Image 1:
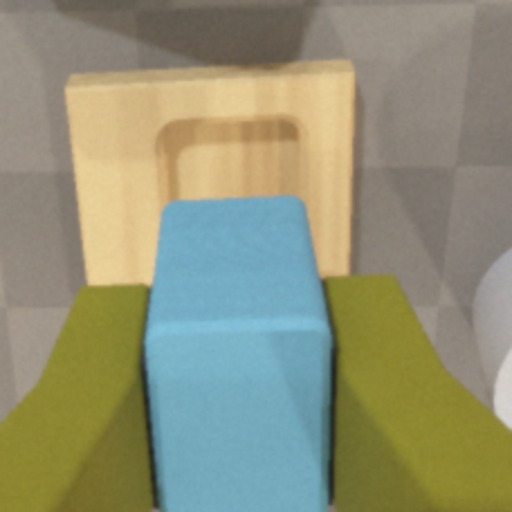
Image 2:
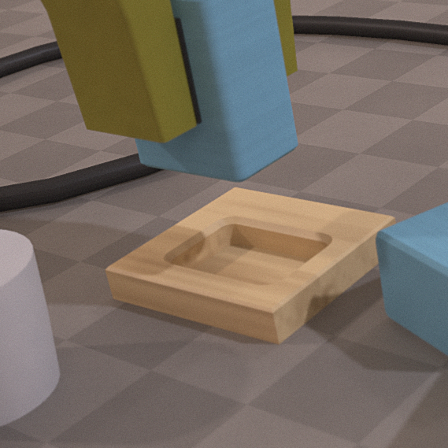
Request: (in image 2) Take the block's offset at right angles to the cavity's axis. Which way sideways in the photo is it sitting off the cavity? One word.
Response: left

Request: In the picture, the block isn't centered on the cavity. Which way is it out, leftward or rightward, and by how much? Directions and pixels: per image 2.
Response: Leftward, 1.8 mm

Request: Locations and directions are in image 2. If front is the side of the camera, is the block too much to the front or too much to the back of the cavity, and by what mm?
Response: Too much to the back, 2.0 mm.

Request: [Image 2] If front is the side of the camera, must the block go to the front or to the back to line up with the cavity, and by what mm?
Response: To the front, 2.0 mm.

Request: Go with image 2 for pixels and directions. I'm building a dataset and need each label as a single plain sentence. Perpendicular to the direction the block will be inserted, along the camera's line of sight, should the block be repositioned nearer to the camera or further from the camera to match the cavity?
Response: It should be repositioned nearer to the camera.
